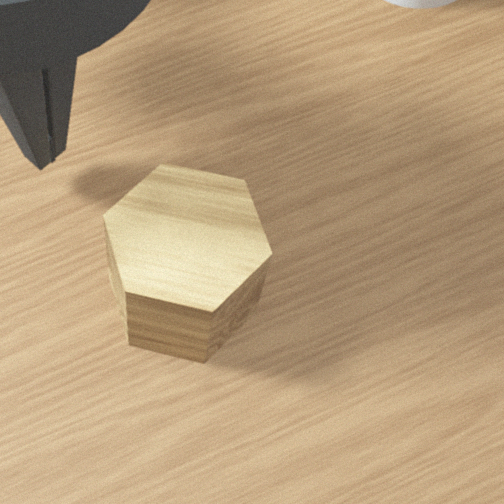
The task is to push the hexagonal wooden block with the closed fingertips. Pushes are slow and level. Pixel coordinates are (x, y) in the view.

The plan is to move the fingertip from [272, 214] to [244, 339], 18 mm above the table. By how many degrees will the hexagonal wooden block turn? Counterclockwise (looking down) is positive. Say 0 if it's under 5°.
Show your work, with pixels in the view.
In the view, it goes mostly down.
The center of mass is at [183, 266]. Projected to the push's height, it's at [183, 271].
The push's line passes right of the center of mass.
Pushing down, right of the center of mass, turns it clockwise.
Answer: -26
